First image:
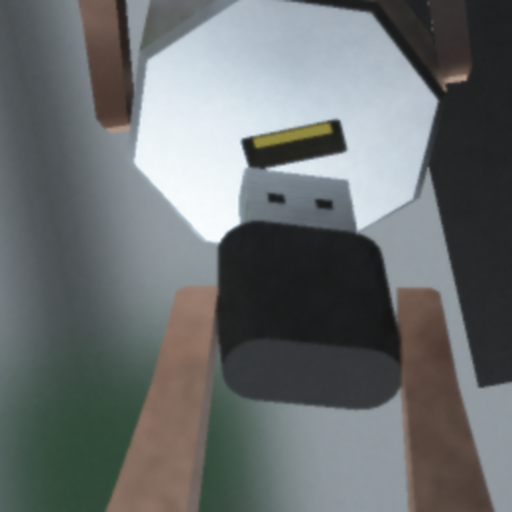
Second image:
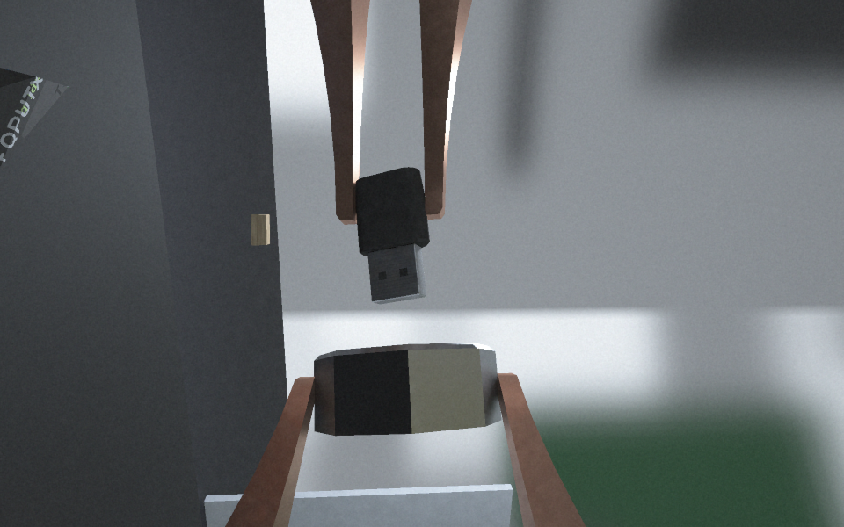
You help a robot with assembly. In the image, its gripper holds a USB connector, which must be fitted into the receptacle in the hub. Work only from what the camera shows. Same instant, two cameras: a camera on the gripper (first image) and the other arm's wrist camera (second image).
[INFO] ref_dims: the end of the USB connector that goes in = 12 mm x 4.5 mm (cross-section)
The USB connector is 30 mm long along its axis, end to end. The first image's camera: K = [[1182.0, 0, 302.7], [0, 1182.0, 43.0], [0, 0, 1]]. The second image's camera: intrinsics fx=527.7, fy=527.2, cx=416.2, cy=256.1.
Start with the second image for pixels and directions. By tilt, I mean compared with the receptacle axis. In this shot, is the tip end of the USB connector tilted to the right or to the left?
It's tilted to the right.
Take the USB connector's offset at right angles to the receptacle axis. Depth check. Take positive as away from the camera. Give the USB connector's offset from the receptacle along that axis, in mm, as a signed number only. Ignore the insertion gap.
-1.6
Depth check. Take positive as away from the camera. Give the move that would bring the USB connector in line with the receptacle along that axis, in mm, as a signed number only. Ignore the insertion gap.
+1.6
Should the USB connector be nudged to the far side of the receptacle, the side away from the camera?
Yes
